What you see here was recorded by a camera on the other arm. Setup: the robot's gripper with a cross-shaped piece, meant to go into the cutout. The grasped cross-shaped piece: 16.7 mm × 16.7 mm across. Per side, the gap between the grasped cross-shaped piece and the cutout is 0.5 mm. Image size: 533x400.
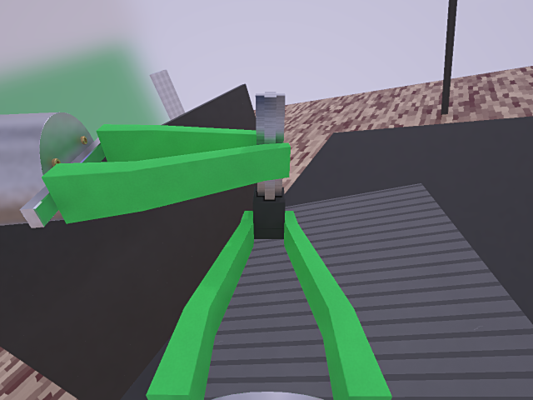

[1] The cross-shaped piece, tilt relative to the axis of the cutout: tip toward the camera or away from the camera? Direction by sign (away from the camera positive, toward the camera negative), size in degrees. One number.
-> 0.4
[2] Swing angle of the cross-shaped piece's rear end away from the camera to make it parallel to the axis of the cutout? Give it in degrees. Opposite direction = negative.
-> 0.4
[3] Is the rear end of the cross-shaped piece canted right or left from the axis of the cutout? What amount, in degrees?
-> 0.2° right
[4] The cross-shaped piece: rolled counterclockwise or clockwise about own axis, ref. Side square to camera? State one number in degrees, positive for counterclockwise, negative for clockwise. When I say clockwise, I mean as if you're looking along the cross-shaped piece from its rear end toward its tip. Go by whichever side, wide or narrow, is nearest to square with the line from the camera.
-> 0.3
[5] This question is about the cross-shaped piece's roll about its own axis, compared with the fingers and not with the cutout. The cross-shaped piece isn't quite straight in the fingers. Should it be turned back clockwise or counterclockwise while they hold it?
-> It should be turned back counterclockwise, 9.5 degrees.
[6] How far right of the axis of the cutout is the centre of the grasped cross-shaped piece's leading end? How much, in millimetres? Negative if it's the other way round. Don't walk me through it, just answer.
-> 0
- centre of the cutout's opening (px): (269, 194)
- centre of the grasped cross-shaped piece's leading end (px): (269, 193)
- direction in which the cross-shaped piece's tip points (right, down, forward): [0.00, 0.84, 0.54]
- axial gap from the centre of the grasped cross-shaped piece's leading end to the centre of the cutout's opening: 1 mm
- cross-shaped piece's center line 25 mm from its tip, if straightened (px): (269, 160)
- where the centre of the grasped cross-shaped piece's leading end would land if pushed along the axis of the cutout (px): (269, 194)
